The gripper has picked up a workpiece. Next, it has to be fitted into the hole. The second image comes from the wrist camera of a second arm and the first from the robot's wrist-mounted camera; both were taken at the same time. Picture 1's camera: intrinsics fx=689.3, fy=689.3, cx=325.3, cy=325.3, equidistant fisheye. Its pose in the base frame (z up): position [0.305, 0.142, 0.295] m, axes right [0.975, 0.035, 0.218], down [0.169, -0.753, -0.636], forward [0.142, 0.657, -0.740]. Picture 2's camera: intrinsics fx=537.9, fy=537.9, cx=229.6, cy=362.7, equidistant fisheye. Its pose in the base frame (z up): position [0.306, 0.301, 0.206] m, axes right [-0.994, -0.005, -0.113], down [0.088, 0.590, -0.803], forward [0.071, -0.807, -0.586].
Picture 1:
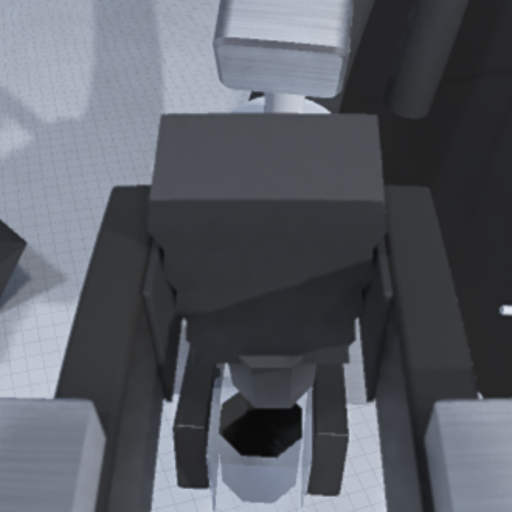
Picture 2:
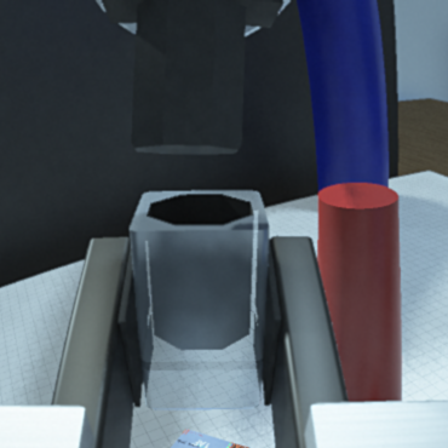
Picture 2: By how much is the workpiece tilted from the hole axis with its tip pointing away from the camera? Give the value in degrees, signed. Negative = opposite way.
-17
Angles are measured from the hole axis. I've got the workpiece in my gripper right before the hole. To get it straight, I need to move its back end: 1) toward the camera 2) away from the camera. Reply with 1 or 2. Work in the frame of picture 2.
1
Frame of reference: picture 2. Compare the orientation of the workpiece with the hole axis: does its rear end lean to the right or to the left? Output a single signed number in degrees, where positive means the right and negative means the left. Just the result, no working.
2
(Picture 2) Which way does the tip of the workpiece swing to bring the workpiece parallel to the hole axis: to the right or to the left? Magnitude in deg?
Right, 2°
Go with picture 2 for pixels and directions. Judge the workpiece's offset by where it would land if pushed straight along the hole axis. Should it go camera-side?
No.
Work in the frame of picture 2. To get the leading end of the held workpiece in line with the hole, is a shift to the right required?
Yes
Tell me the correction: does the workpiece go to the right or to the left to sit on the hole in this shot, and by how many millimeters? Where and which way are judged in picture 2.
To the right, 2 millimeters
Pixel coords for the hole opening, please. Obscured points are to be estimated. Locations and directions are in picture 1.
(261, 420)
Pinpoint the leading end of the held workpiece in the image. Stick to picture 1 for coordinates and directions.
(273, 371)
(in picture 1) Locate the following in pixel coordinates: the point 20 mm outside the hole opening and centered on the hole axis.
(263, 363)
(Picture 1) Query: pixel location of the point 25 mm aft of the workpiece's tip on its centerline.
(271, 321)
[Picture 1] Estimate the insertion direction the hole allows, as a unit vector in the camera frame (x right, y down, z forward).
[-0.10, 0.63, 0.77]
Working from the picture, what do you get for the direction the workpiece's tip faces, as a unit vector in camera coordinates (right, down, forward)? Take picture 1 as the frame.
[-0.06, 0.38, 0.92]
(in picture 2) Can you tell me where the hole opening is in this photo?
(200, 208)
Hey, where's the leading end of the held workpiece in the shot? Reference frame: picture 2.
(186, 150)
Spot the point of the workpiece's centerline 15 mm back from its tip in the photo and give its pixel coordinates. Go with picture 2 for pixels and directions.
(189, 53)
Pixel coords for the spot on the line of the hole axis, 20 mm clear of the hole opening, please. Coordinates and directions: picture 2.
(199, 85)
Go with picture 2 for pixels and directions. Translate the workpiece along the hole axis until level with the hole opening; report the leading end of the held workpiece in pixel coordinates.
(187, 218)
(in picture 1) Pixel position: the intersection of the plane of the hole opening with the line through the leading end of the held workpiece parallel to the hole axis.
(271, 400)
